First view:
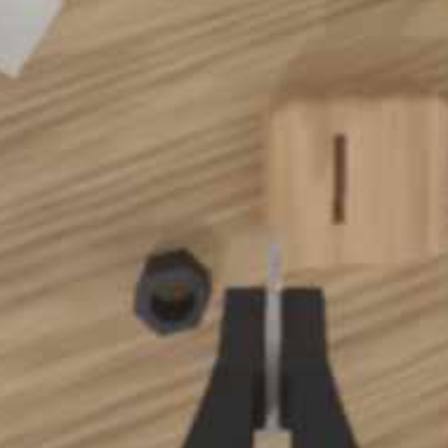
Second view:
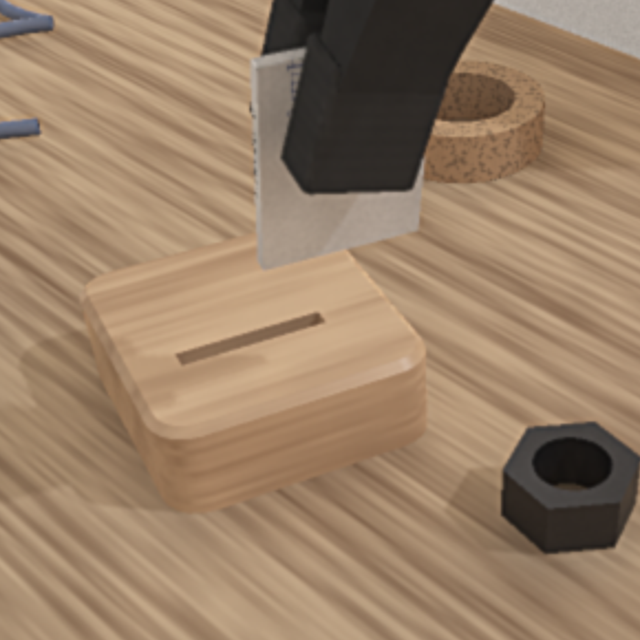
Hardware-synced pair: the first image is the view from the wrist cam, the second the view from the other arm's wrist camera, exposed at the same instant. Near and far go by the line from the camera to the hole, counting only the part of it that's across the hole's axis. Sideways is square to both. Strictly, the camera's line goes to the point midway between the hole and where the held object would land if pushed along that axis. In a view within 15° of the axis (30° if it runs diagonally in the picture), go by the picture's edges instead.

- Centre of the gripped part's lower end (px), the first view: (276,273)
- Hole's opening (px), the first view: (339,179)
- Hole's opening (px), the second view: (251,337)
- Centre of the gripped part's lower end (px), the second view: (339,246)
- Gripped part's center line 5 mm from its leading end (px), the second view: (340,218)
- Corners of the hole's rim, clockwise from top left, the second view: (174,353), (317,311), (326,322), (181,365)
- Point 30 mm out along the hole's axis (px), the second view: (227,173)
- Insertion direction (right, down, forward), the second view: [0.01, 0.71, 0.70]
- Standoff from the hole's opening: 26.8 mm
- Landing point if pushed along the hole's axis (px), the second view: (351,394)
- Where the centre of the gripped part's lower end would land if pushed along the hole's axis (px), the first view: (260,216)
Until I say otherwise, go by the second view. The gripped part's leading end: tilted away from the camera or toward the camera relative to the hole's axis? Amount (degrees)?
Away, 9.3°
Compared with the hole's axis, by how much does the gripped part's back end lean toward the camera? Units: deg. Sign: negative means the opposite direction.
9.3
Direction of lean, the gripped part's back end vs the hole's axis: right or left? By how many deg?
Right, 4.4°
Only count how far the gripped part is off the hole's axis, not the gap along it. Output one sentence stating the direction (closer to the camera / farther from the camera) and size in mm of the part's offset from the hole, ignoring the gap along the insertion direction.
The part is 17.7 mm closer to the camera.
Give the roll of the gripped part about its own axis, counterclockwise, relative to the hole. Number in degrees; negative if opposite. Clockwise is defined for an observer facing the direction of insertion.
0.0
